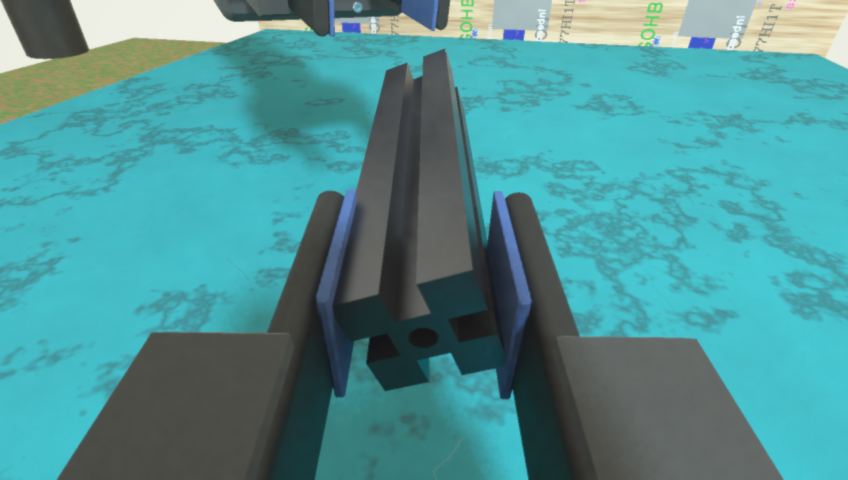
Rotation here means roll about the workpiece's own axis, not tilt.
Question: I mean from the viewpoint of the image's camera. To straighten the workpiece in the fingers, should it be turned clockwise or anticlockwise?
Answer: Clockwise
